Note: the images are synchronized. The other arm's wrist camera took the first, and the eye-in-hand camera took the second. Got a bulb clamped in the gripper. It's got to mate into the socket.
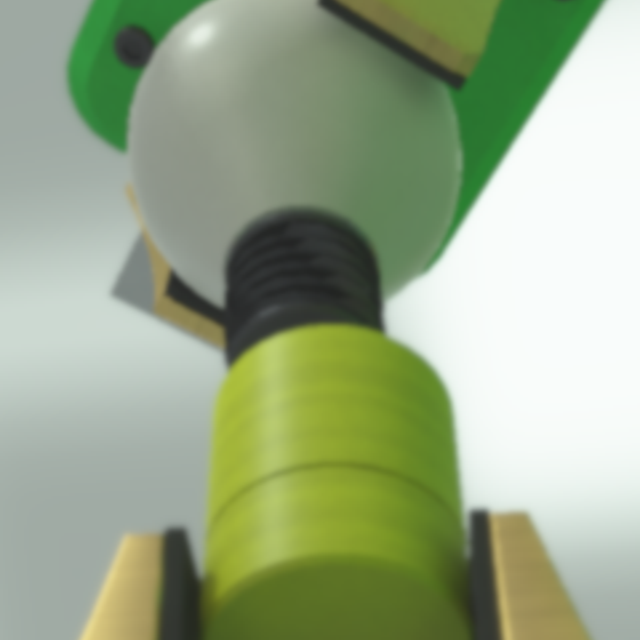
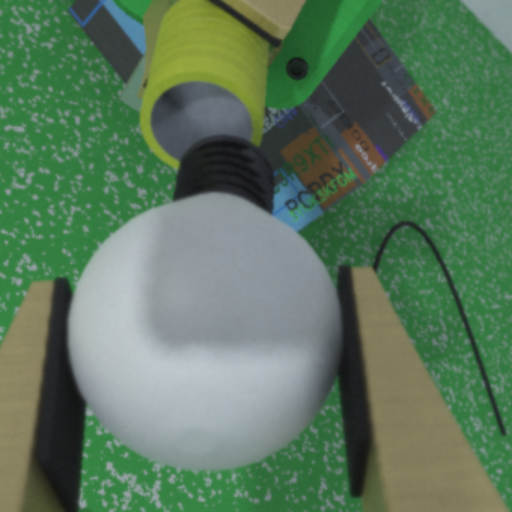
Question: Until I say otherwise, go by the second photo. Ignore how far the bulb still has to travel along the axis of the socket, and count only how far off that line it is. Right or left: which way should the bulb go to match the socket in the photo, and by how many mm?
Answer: Left, 5 mm
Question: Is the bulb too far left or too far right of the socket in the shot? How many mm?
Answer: Right, 5 mm
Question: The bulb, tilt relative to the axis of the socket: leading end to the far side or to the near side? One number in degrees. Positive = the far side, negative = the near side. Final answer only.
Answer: +2
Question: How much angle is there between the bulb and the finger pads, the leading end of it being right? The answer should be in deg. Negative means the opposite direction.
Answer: +4
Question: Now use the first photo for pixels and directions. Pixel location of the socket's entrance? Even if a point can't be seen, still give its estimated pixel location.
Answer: [335, 424]
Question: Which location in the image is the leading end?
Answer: [308, 373]
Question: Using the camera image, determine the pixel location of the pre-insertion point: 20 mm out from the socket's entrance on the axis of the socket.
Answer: [332, 272]
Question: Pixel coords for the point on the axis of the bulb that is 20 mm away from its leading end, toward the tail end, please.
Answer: [300, 234]
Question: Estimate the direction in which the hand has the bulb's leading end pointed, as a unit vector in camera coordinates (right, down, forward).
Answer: [0.12, 0.76, -0.64]
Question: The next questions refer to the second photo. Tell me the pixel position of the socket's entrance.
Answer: [201, 126]
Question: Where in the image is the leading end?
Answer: [227, 174]
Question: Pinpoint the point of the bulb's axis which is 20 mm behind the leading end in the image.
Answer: [216, 266]
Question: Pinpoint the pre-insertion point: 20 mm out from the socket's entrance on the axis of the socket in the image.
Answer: [188, 211]
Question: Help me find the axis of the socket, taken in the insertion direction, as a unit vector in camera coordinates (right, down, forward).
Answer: [-0.01, -0.75, 0.66]
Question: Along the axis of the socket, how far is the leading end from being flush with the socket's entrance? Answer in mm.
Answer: 12 mm
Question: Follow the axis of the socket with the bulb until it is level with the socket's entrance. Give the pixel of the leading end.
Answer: [232, 127]
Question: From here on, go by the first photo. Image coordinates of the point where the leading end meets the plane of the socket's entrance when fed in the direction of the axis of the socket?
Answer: [307, 465]
